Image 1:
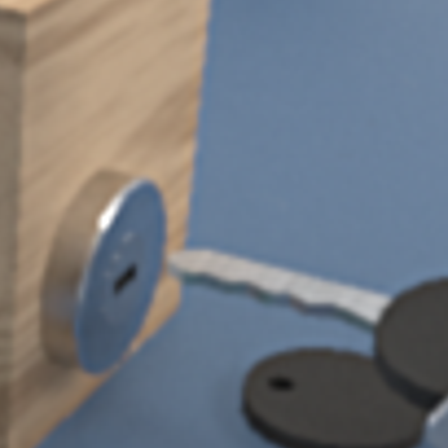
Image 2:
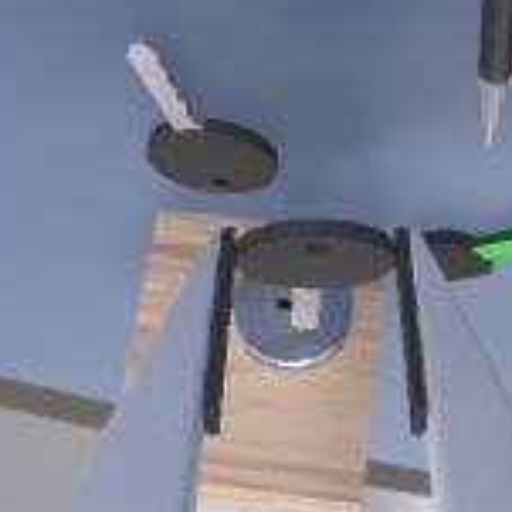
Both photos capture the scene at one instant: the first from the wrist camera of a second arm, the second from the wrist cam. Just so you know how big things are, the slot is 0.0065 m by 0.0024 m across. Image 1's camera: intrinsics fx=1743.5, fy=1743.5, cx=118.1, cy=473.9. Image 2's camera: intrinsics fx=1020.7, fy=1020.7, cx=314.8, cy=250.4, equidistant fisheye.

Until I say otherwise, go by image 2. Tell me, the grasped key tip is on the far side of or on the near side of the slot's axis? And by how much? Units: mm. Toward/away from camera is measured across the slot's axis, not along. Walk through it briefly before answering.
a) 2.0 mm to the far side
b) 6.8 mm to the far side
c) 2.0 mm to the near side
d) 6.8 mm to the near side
Image 2: leading end at (307, 323), slot at (292, 305)
Image 1: leading end at (170, 262), slot at (124, 278)
Let g be the gap along the axis, d the offset away from image 2's camera, and s the offset to the right in image 2
s ≈ 2.9 mm
In image 2 it looks -3.9 mm out along the axis: 0.33 g + 0.94 d - 0.02 s = -3.9
In image 1 it looks 4.7 mm out along the axis: 0.93 g + 0.23 d - 0.28 s = 4.7
Solving: g = 7.6 mm, d = -6.8 mm
Answer: d
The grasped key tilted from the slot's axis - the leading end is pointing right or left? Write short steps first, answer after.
Leading end at (307, 323)
50 mm back along its center line: (317, 235)
If it were straight, that would be at (304, 221)
The difference has a component of 12.4 px right
At about 6.54 px/mm, that's 12.4 / 6.54 = 1.9 mm
Its rear end leans asin(1.9 / 50) = 2° that way, so its leading end points left
Answer: left
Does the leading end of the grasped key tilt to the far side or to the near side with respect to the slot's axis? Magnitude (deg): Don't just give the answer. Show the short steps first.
Leading end at (307, 323)
50 mm back along its center line: (317, 235)
If it were straight, that would be at (304, 221)
The difference has a component of 14.8 px to the near side
At about 5.98 px/mm, that's 14.8 / 5.98 = 2.5 mm
Its rear end leans asin(2.5 / 50) = 3° that way, so its leading end points to the far side
Answer: far side, 3°
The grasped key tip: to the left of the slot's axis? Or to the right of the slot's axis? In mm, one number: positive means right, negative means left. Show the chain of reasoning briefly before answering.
Leading end at (307, 323), slot at (292, 305)
Gap along the axis ≈ 7.6 mm
Pushed straight in, it lands at (307, 335)
Its miss has a component of 14.0 px right
Scale that way ≈ 4.83 px/mm
Offset = 14.0 / 4.83 = 2.9 mm
Answer: 2.9
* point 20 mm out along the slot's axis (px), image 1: (270, 320)
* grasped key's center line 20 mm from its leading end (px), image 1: (321, 302)
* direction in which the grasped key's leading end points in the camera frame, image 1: [-0.88, -0.28, 0.39]
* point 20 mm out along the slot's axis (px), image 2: (289, 270)
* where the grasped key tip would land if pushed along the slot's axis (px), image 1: (114, 246)
